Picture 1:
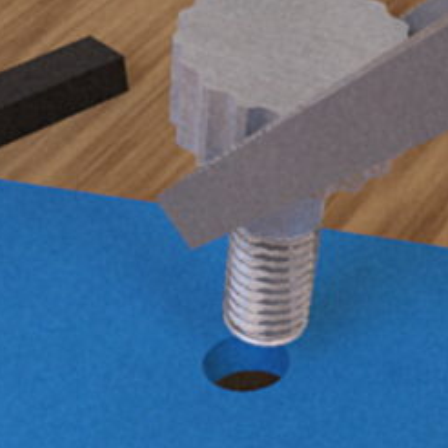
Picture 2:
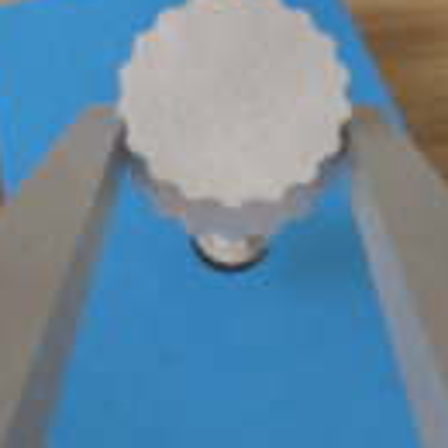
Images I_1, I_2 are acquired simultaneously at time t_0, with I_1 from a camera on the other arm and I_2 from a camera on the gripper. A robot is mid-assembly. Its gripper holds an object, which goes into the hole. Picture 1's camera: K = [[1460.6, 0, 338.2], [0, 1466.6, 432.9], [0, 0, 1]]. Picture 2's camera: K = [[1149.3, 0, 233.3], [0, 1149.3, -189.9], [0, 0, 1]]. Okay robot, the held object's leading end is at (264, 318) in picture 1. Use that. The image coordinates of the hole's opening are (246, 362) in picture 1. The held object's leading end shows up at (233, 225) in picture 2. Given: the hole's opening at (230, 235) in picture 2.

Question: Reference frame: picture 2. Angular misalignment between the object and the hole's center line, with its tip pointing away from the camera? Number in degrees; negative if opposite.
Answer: +10

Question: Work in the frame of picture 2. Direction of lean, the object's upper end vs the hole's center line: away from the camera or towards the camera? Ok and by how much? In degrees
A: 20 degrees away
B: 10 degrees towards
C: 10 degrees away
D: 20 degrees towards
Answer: B

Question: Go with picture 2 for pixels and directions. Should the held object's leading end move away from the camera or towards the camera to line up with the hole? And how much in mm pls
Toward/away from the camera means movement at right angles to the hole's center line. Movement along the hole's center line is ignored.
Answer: away, 4 mm

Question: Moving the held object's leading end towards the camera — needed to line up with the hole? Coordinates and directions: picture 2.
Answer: no
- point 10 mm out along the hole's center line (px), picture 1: (241, 307)
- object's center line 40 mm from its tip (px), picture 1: (294, 74)
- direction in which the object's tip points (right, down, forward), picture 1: [-0.12, 0.66, 0.74]
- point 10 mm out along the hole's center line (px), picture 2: (230, 201)
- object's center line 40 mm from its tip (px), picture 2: (233, 107)
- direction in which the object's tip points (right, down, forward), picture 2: [0.00, 0.65, 0.76]
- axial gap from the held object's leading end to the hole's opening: 9 mm
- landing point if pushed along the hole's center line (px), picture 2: (233, 256)
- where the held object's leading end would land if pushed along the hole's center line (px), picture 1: (268, 369)

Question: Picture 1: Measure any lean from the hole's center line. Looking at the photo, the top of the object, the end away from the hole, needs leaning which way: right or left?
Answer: left
